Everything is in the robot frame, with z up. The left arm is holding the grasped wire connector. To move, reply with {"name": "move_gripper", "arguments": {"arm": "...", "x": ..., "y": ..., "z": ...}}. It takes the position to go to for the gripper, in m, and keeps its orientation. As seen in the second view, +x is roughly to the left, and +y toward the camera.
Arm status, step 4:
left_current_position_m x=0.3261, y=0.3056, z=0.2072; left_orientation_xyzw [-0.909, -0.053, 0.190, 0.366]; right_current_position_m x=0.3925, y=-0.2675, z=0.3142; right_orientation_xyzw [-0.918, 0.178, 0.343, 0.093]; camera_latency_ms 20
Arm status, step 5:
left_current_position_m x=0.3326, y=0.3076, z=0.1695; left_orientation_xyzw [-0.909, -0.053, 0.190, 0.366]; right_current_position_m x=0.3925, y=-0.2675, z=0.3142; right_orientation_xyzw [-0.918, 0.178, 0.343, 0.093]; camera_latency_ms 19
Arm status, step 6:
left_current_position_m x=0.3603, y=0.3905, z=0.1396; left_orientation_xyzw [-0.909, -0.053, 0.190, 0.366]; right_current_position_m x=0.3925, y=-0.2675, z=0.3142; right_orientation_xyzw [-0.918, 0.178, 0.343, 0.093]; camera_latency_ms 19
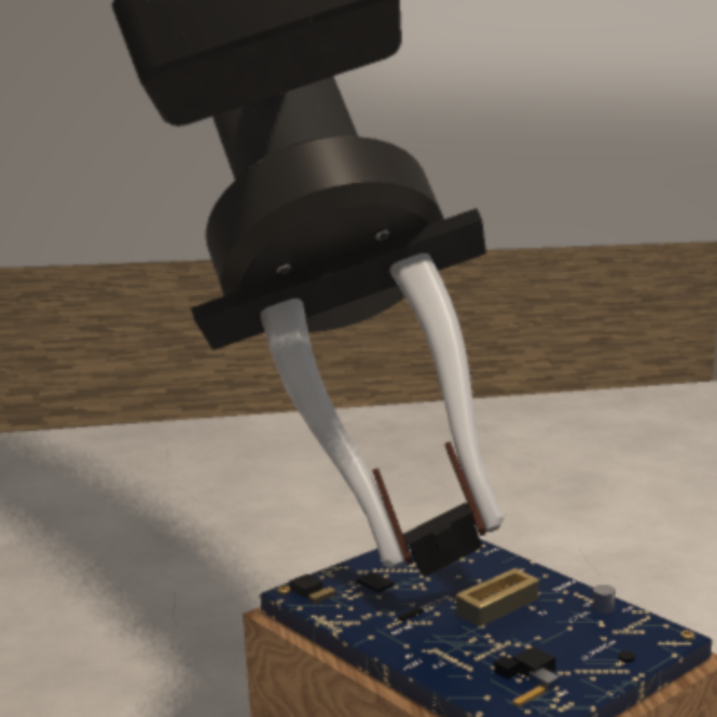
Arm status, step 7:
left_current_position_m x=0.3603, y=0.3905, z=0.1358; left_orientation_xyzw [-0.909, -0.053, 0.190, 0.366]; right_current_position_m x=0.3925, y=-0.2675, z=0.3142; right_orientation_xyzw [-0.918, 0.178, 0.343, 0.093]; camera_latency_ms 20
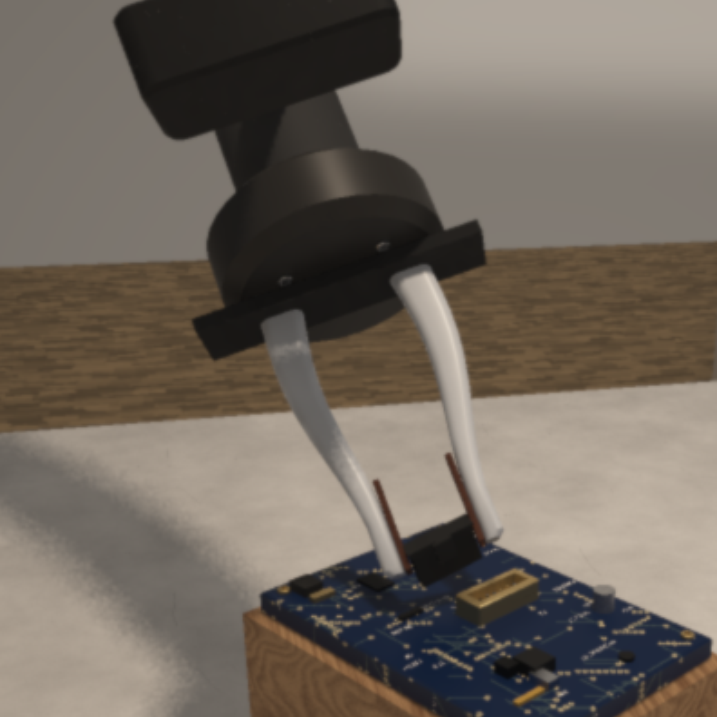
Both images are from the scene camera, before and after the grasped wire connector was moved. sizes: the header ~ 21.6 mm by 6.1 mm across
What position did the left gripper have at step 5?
x=0.3326, y=0.3076, z=0.1695
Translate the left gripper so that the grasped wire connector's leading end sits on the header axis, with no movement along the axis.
{"name": "move_gripper", "arguments": {"arm": "left", "x": 0.3450, "y": 0.3941, "z": 0.1358}}
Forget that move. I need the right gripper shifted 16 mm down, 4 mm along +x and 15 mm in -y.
{"name": "move_gripper", "arguments": {"arm": "right", "x": 0.3965, "y": -0.2825, "z": 0.2982}}
